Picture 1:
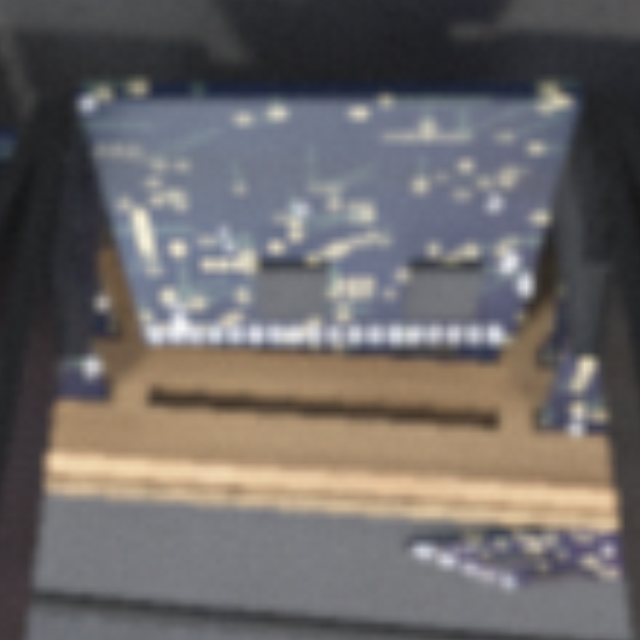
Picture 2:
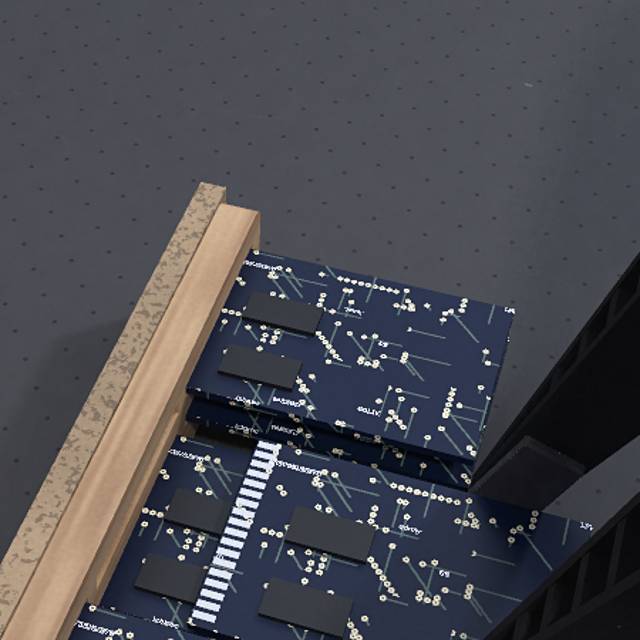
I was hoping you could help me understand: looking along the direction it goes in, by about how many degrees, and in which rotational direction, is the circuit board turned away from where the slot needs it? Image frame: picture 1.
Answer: 4° counterclockwise

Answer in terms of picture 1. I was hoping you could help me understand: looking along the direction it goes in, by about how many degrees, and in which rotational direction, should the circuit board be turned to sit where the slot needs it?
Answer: 4° clockwise

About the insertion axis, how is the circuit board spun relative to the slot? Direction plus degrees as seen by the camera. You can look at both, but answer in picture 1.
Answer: CCW 4°

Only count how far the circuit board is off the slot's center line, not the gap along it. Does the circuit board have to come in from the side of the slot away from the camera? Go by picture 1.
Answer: Yes

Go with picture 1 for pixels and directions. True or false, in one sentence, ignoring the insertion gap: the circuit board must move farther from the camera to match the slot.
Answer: False, it must not move farther from the camera.

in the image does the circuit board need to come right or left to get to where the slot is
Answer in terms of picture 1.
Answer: left
